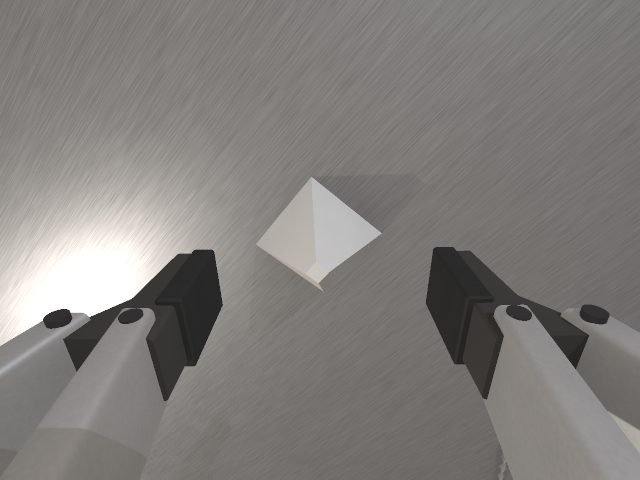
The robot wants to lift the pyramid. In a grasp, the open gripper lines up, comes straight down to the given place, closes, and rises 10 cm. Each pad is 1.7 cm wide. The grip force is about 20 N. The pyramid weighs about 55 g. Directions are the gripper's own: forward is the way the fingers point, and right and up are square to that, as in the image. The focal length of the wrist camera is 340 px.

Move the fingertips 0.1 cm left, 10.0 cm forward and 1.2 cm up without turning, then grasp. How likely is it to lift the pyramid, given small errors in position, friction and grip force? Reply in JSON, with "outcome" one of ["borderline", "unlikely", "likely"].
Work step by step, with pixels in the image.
Open fingertips: (264, 165) and (379, 164)
Their height above the table: 1.5 cm
Way in: clear.
Between the pads: nothing. They close 1.4 cm to the side of it.
Answer: {"outcome": "unlikely"}

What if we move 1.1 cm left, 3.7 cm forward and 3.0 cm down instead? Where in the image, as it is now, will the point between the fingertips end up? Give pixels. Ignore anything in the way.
(297, 293)

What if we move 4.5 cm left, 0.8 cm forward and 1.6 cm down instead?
(193, 305)

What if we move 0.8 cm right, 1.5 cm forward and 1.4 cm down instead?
(344, 290)

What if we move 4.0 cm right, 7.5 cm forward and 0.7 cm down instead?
(401, 212)

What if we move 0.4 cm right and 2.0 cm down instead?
(336, 328)

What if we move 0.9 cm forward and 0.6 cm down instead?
(323, 277)

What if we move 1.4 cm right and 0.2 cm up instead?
(370, 270)

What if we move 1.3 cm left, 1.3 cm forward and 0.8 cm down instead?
(287, 277)
